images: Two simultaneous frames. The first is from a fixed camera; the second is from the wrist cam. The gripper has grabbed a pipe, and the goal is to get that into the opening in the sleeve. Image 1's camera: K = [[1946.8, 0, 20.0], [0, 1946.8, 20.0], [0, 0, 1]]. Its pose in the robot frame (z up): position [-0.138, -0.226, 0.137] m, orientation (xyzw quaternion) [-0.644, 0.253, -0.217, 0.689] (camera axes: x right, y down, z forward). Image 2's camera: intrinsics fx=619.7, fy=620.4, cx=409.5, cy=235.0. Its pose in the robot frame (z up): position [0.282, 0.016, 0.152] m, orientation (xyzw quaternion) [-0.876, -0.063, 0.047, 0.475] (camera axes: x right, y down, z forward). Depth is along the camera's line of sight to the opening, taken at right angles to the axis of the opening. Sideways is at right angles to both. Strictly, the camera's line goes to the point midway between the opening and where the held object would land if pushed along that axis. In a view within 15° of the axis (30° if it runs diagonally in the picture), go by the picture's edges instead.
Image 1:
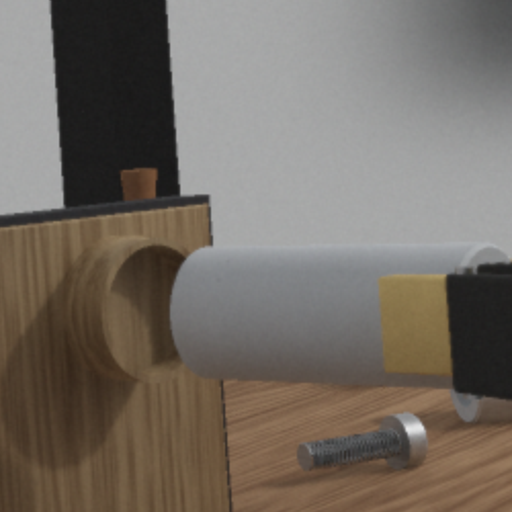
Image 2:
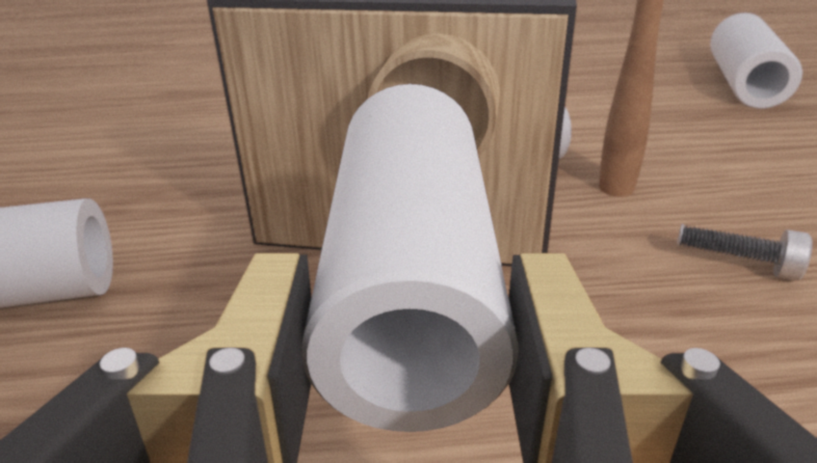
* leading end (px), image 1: [210, 312]
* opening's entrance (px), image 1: [156, 309]
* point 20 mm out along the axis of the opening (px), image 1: [202, 312]
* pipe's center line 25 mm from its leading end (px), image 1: [282, 313]
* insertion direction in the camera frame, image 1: [-0.61, 0.08, 0.79]
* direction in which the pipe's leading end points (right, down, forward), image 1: [-0.74, 0.09, 0.67]
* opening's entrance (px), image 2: [430, 115]
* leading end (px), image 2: [410, 146]
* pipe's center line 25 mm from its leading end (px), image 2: [410, 186]
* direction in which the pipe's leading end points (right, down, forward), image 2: [0.00, -0.54, 0.84]
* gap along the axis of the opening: 0.0258 m
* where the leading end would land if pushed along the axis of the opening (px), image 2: [424, 113]
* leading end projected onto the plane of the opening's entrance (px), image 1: [151, 308]
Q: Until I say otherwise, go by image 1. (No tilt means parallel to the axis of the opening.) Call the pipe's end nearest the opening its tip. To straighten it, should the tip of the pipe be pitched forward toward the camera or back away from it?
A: The tip should be pitched back away from the camera.
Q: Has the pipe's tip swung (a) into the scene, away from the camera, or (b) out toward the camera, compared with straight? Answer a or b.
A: b
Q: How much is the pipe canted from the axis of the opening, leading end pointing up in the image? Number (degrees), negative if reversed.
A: -2
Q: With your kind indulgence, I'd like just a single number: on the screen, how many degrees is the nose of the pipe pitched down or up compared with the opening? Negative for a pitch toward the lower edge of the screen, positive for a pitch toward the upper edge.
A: -2°
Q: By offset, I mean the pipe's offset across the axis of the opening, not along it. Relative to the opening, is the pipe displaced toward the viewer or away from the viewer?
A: Toward the viewer
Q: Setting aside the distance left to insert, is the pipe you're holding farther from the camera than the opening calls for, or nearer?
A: Nearer
